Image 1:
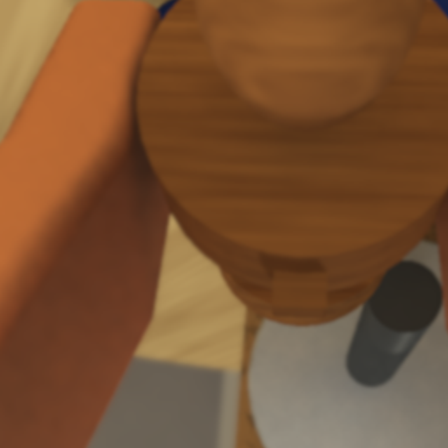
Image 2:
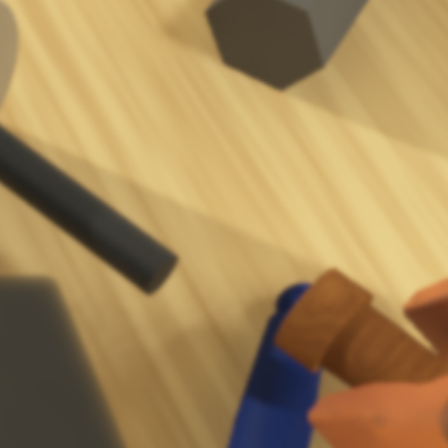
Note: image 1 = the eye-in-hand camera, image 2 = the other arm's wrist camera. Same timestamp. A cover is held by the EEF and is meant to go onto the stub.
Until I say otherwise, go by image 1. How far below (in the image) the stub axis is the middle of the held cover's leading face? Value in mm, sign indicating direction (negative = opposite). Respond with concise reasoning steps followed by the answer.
Leading end at [302, 240], stub at [405, 296]
Gap along the axis ≈ 25.0 mm
Pushed straight on, it lands at [301, 290]
Its miss has a component of 6.0 px up in the image
Scale that way ≈ 7.13 px/mm
Offset = 6.0 / 7.13 = 0.8 mm
Answer: -0.8

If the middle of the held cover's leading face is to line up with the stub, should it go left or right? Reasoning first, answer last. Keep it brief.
Leading end at [302, 240], stub at [405, 296]
Gap along the axis ≈ 25.0 mm
Pushed straight on, it lands at [301, 290]
Its miss has a component of 104.4 px left
Scale that way ≈ 7.39 px/mm
Offset = 104.4 / 7.39 = 14.1 mm
Answer: Right
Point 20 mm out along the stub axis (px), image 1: [424, 259]
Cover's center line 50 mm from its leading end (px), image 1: [308, 21]
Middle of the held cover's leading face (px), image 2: [304, 305]
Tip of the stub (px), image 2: [162, 275]
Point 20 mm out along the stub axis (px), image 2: [241, 334]
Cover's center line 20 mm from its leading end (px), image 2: [387, 366]
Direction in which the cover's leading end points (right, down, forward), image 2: [-0.74, -0.59, 0.34]
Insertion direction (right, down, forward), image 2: [-0.74, -0.59, 0.34]
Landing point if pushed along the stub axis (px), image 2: [205, 234]
